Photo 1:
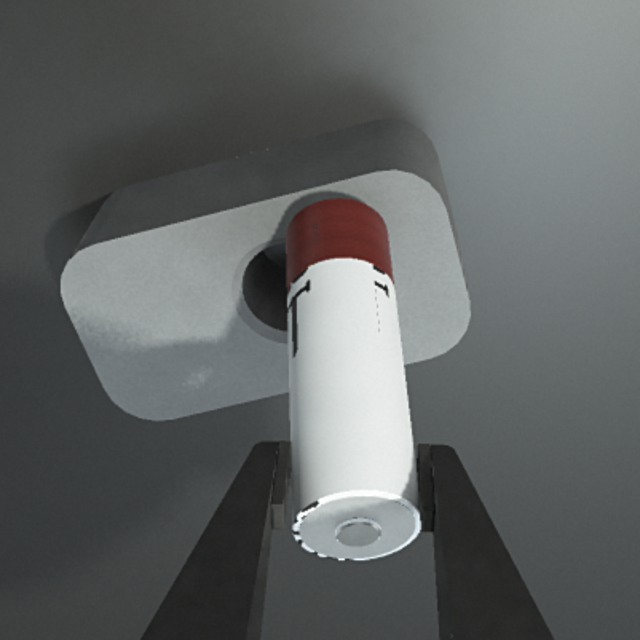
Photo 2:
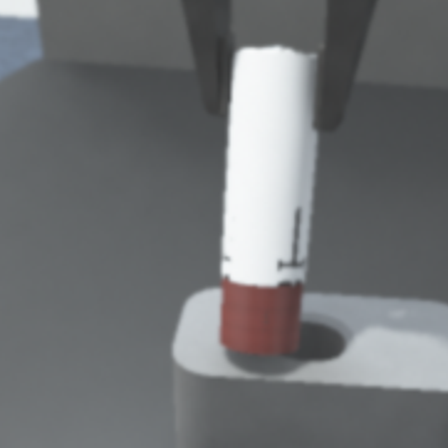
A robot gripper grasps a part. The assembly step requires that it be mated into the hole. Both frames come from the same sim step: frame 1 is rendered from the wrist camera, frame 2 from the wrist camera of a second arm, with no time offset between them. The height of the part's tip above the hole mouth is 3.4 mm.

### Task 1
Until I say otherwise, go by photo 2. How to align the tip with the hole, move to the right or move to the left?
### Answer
right
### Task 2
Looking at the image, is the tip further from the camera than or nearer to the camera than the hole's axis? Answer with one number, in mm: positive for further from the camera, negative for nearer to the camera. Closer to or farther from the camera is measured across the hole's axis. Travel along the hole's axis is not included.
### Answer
-11.4
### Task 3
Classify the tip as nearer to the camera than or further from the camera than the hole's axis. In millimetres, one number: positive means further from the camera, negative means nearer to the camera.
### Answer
-11.4
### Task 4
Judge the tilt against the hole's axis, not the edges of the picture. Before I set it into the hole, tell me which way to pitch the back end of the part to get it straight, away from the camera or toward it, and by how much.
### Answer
Toward the camera by 19°
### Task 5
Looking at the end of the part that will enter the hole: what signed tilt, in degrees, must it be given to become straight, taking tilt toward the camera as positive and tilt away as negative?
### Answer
-19°
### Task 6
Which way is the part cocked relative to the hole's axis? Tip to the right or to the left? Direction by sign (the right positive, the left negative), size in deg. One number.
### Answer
-1
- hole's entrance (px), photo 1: [291, 292]
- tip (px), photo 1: [337, 236]
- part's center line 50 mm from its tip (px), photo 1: [350, 430]
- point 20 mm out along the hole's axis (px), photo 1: [284, 337]
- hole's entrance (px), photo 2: [309, 335]
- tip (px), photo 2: [258, 344]
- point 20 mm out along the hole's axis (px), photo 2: [315, 271]
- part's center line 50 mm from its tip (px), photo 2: [272, 145]
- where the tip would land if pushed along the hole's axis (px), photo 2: [258, 355]
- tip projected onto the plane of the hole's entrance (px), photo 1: [337, 230]
